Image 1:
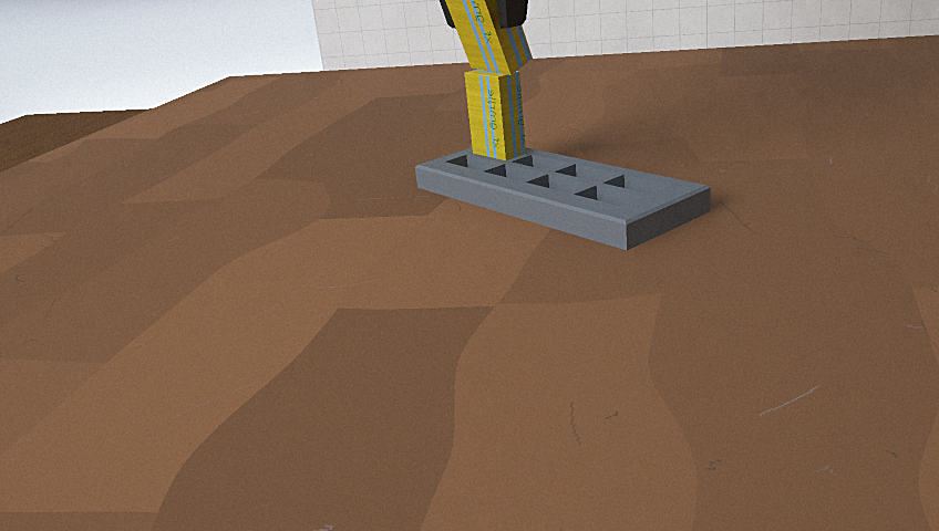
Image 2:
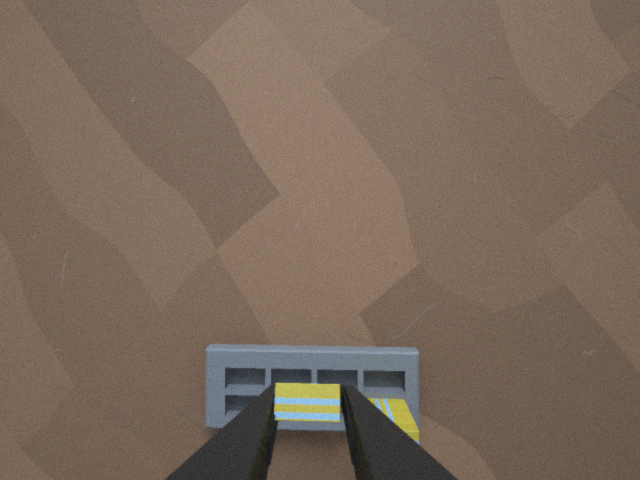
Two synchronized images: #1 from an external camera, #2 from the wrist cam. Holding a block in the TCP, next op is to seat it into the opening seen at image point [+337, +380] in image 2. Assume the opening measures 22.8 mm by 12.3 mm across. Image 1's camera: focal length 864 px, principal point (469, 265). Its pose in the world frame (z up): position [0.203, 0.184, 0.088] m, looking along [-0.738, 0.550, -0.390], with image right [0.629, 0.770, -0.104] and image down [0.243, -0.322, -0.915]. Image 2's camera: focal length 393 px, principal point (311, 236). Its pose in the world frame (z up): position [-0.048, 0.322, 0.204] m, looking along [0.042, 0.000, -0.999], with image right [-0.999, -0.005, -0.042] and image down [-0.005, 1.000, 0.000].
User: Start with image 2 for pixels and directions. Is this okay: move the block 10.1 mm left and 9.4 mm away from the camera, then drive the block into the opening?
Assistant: No. That move goes the wrong way. Swing the block's tail end 2.8° right and 20.5° away from the camera, pivoting on its tip. Move the block 10.1 mm right and 9.4 mm away from the camera. Then push it straight in.
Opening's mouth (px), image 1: (512, 172)
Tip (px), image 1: (501, 63)
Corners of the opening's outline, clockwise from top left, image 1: (482, 171), (505, 163), (542, 172), (520, 180)
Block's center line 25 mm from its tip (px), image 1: (479, 1)
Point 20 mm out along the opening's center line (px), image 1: (508, 123)
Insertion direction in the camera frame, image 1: [0.10, 0.91, 0.39]
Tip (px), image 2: (316, 397)
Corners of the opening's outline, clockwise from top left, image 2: (316, 369), (357, 370), (357, 392), (316, 391)
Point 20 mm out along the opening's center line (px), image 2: (338, 395)
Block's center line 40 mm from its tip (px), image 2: (307, 401)
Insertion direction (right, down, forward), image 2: [0.04, 0.00, 1.00]
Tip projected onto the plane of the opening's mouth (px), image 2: (319, 363)
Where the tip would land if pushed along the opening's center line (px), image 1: (512, 182)
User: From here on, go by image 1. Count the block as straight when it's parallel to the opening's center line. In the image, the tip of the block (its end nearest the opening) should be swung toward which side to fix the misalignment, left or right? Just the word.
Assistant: left
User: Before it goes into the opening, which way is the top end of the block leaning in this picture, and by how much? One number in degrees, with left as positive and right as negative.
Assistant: 13.4°
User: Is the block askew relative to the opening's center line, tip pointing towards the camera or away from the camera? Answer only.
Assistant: Away
